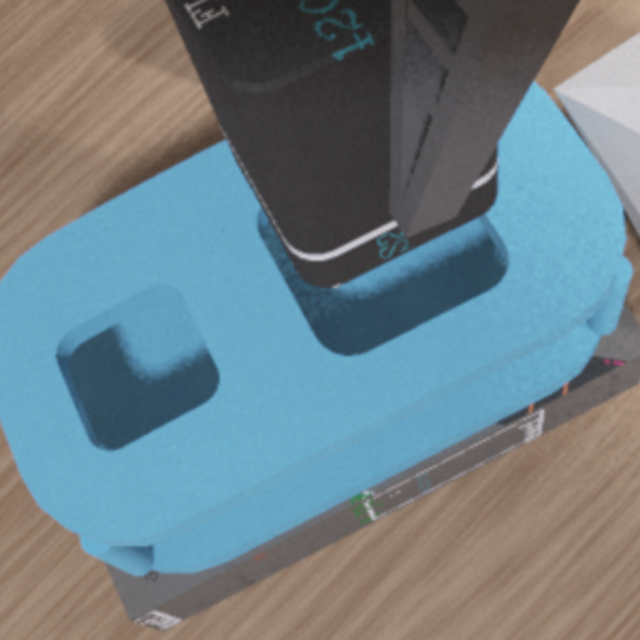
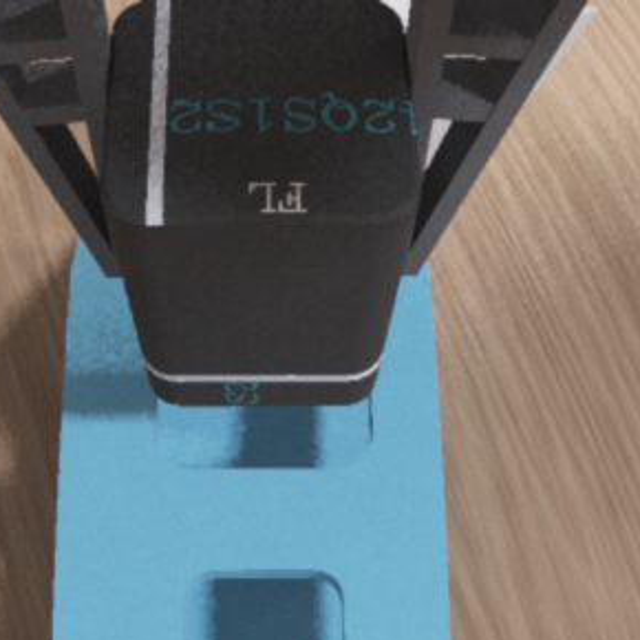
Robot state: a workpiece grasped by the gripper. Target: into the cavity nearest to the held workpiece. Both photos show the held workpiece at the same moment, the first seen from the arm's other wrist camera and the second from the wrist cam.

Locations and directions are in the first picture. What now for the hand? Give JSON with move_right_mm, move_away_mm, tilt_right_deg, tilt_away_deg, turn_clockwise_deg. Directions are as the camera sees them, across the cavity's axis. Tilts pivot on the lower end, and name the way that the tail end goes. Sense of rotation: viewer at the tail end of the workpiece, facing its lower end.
{"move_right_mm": 0.3, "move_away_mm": 0.1, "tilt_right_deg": 0, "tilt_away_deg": 0, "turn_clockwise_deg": 0}
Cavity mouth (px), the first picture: (380, 237)
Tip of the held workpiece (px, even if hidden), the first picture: (362, 170)
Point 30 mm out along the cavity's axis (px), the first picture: (352, 117)
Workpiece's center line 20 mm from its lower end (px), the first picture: (341, 74)
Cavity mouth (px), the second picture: (262, 367)
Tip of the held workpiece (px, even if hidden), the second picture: (262, 307)
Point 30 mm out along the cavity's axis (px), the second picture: (261, 256)
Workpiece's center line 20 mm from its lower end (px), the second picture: (260, 218)
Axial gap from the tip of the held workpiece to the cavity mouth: 18.4 mm
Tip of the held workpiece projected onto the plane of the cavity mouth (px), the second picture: (262, 369)
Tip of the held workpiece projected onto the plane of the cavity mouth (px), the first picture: (378, 238)
